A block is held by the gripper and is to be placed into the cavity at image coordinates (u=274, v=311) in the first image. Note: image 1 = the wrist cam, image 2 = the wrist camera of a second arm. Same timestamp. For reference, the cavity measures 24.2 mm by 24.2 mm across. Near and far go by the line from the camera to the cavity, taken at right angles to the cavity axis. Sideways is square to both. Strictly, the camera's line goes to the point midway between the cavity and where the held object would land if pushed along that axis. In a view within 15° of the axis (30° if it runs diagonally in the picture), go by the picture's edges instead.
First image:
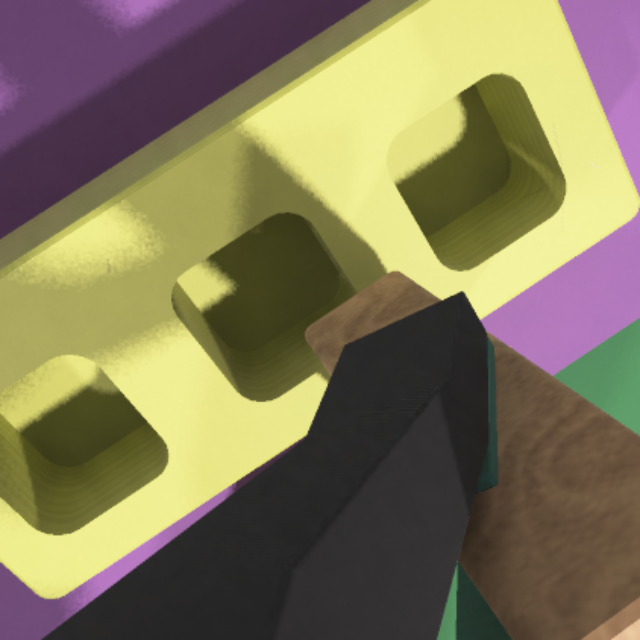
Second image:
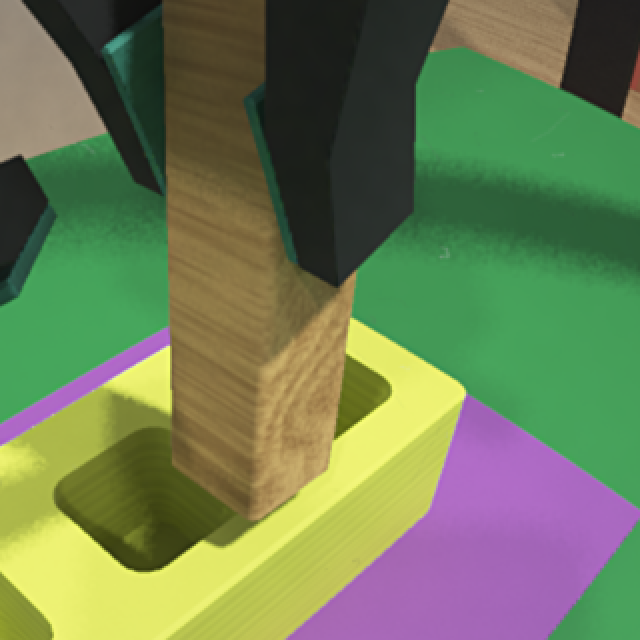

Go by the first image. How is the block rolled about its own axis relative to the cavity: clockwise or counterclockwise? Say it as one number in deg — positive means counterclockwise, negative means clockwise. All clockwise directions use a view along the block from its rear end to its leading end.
0
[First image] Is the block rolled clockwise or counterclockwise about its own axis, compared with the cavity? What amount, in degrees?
0 degrees
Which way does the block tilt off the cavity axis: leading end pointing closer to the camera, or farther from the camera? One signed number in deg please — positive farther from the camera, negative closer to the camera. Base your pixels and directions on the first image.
3
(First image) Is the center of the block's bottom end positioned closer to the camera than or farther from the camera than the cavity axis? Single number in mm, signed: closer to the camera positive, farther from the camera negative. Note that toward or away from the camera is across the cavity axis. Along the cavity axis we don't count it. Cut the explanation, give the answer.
-10.4
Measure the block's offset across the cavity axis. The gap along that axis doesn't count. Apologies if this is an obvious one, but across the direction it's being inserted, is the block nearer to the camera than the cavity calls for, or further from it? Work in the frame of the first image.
further
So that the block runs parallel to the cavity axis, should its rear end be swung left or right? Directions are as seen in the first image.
left
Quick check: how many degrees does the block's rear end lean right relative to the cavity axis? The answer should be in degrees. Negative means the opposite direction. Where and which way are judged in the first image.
2
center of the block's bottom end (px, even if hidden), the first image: [379, 344]
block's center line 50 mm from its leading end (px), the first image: [496, 466]
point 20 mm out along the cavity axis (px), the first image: [294, 354]
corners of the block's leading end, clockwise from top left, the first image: [306, 332], [395, 272], [447, 356], [363, 414]
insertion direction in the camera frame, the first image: [-0.32, -0.41, 0.85]
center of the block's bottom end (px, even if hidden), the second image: [250, 467]
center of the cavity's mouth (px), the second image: [149, 494]
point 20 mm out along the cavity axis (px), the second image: [144, 397]
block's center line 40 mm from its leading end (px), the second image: [265, 219]
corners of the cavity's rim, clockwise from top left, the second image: [39, 492], [154, 418], [260, 496], [142, 584]
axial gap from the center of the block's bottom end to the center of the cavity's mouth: 7.1 mm
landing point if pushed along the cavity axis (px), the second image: [247, 498]
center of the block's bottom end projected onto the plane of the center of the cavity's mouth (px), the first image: [368, 330]
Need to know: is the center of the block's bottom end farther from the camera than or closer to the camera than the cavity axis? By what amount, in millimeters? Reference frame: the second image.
closer, 0.5 mm
